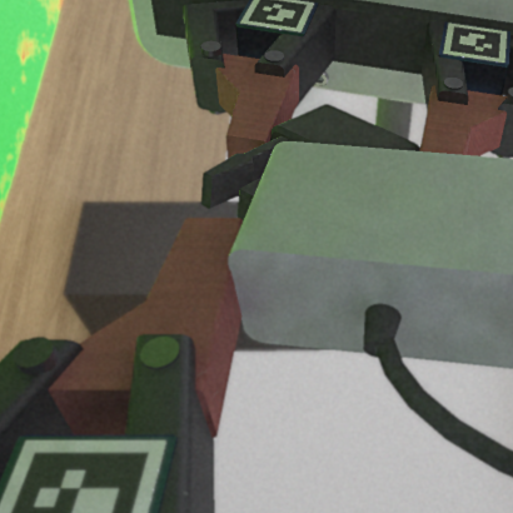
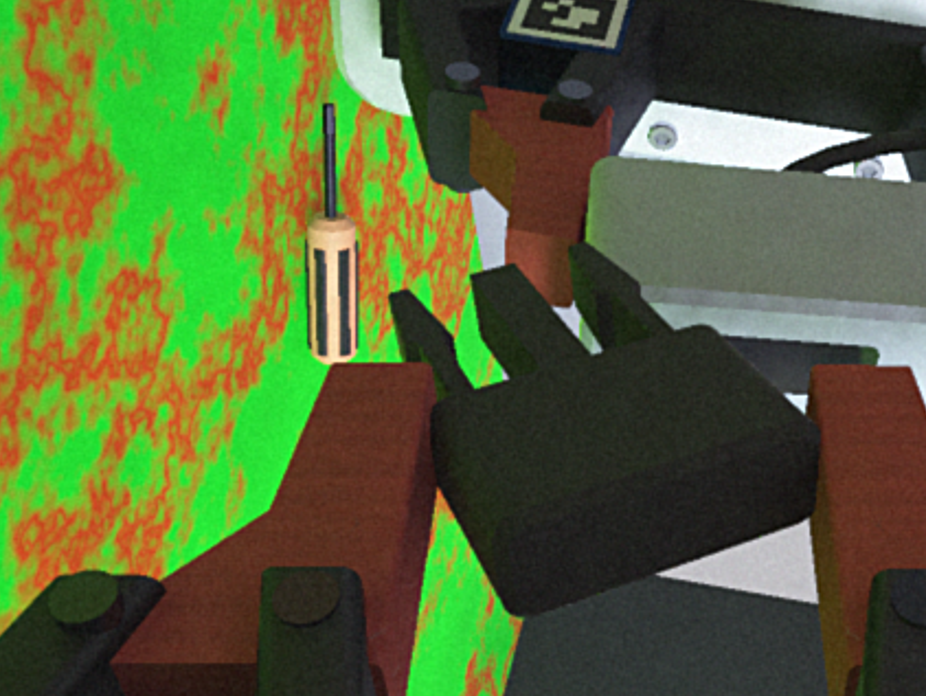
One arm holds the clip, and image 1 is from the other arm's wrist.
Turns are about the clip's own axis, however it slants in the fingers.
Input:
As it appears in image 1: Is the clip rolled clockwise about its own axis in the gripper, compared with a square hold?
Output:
Yes
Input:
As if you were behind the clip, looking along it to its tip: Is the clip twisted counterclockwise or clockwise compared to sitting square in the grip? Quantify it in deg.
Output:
5 degrees counterclockwise
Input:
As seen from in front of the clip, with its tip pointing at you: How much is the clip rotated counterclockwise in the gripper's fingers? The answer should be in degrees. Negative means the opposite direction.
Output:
-5
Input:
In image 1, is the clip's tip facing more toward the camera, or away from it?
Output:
Toward
